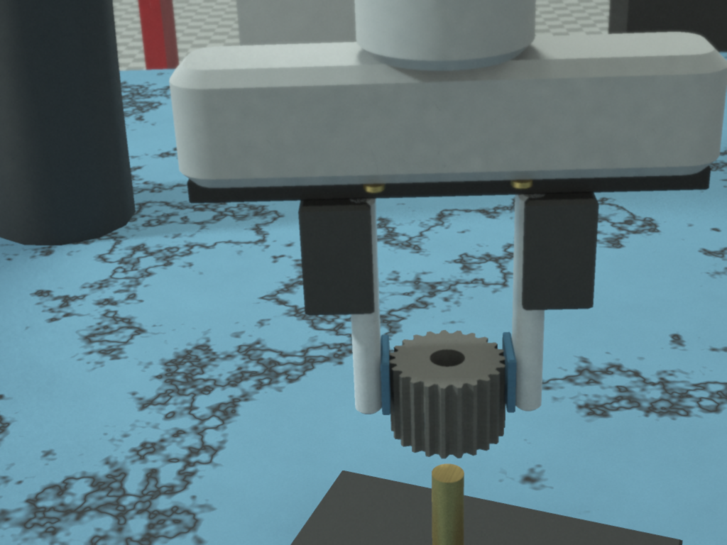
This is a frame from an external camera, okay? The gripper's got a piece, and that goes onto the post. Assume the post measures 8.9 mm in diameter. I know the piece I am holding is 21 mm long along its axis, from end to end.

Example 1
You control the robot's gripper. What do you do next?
It's lined up and straight, so slide it straight on.
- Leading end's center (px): (447, 426)
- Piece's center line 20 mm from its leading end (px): (447, 361)
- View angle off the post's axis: 55°
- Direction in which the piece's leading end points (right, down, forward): [0.04, 0.90, 0.43]
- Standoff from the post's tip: 15.2 mm
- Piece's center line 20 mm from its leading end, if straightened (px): (447, 360)
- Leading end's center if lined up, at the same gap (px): (447, 426)
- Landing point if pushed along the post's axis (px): (447, 473)
